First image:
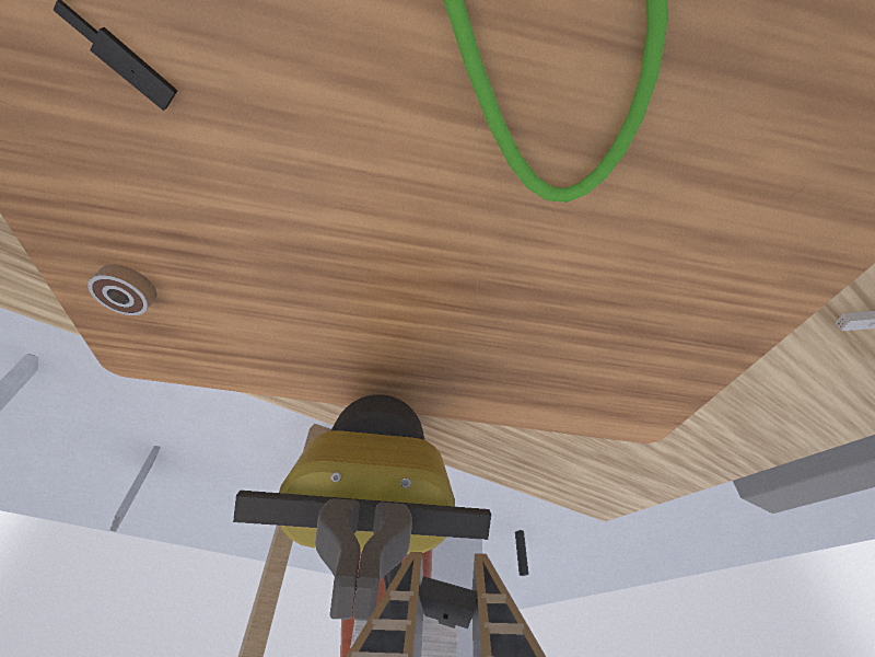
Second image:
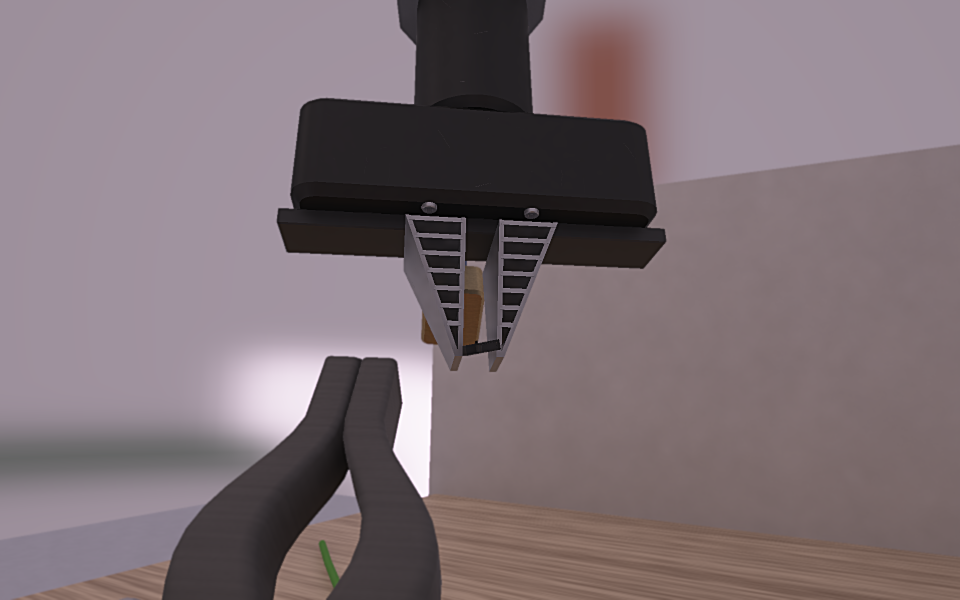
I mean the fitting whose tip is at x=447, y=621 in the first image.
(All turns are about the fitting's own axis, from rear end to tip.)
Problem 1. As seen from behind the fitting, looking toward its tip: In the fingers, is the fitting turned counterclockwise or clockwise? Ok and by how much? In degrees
Clockwise, 12 deg
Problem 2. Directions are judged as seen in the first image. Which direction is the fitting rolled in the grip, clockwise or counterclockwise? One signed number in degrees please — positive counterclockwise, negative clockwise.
-12
